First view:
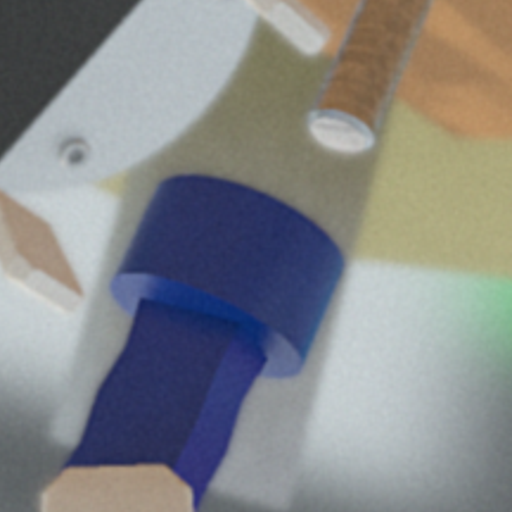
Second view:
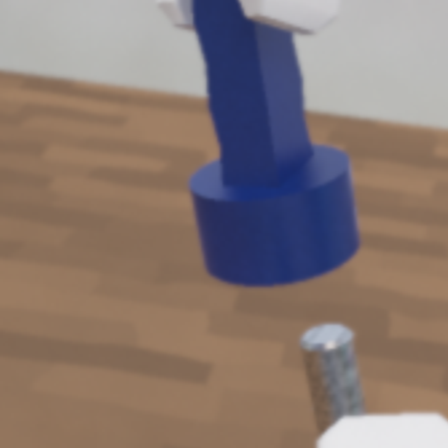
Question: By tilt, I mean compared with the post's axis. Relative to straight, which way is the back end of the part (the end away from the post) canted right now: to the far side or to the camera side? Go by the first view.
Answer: Far side
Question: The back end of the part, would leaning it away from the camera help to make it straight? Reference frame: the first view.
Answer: No
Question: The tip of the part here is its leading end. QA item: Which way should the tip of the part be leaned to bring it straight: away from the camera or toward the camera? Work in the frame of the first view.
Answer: The tip should be leaned 4° away from the camera.
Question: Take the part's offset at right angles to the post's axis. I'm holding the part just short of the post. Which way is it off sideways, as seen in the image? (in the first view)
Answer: Left.
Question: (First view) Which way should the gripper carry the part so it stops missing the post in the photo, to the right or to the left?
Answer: It should carry it to the right.
